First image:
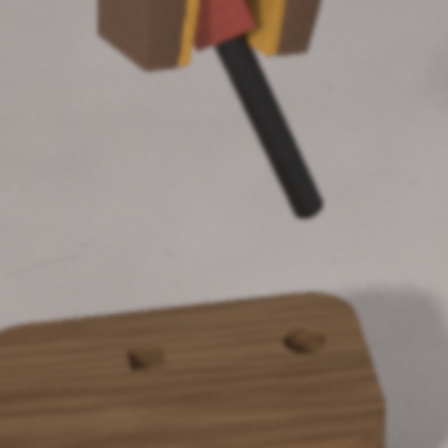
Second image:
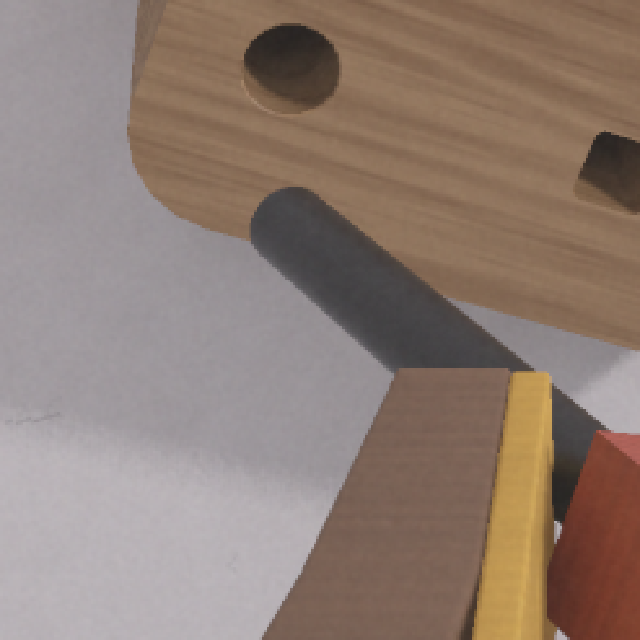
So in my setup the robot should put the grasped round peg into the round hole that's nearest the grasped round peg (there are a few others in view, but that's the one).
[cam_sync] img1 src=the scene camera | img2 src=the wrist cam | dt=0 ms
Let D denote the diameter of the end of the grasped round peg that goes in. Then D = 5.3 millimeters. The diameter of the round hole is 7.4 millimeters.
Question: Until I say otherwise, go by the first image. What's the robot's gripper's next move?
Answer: Tilt the grasped round peg's tail end 18° right and 13° farther from the camera, pivoting on its leading end. Shift the grasped round peg 0.8 mm left and 1.0 mm closer to the camera. Then guide it straight in.
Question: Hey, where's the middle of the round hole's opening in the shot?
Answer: [304, 340]
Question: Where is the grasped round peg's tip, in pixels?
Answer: [308, 207]
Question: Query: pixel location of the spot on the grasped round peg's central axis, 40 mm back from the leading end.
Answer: [225, 31]
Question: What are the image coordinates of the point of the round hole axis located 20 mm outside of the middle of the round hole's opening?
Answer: [303, 243]
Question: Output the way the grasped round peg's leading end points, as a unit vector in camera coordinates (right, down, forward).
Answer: [0.42, 0.56, 0.72]
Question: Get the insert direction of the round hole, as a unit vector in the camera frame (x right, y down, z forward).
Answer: [0.10, 0.75, 0.65]
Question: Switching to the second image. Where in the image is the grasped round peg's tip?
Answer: [288, 224]
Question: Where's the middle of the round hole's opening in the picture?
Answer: [290, 70]
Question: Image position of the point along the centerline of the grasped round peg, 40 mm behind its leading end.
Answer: [617, 503]
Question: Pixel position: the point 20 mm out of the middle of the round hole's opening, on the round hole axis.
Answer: [302, 176]
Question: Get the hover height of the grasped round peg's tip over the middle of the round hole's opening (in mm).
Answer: 26.5 mm
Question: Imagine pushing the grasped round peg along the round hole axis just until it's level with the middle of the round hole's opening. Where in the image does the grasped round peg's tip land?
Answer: [275, 76]
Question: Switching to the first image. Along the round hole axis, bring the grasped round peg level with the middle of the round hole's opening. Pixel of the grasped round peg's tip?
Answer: [309, 337]
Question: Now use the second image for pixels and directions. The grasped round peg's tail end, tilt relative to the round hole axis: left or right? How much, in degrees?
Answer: right, 22°
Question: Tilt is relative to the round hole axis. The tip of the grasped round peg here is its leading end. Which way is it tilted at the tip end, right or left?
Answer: left
